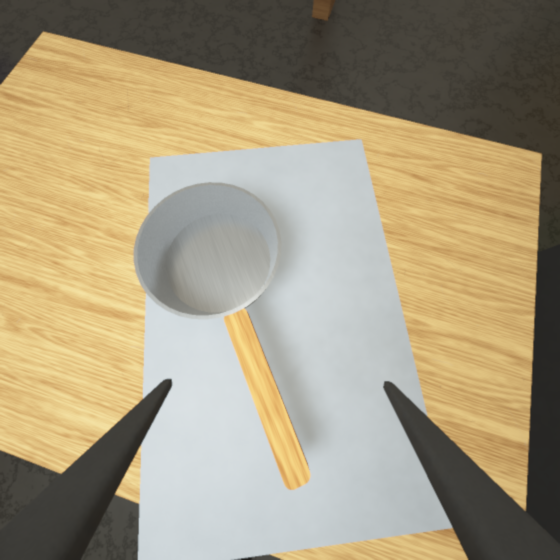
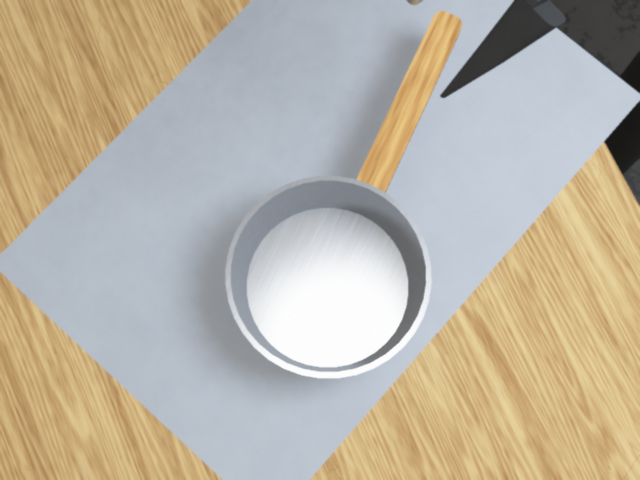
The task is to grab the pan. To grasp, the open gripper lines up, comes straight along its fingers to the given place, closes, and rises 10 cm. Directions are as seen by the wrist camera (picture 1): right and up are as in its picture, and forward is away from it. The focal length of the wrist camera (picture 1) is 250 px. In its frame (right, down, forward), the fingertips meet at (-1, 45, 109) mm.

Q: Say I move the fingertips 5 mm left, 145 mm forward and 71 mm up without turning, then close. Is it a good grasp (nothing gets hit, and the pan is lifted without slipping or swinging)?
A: No
